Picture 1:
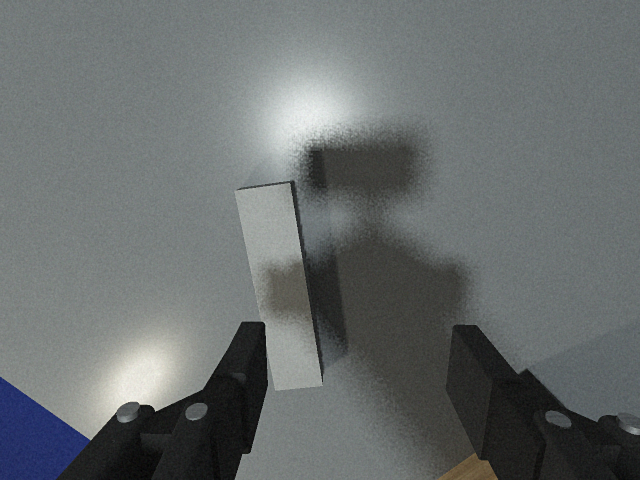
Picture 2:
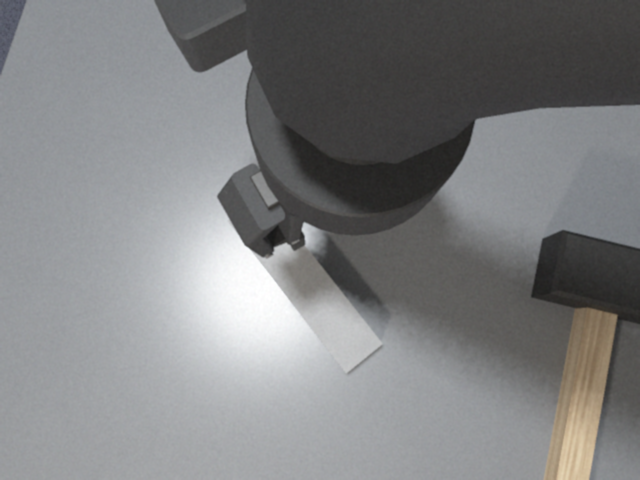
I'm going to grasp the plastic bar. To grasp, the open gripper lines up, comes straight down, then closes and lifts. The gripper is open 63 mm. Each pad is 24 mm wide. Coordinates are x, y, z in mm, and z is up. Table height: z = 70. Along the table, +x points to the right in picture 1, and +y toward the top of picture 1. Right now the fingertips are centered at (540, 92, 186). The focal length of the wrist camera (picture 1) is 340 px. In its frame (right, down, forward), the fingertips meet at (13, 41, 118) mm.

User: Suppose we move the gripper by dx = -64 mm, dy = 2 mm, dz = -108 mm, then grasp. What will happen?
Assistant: A finger hits the plastic bar on the way in.
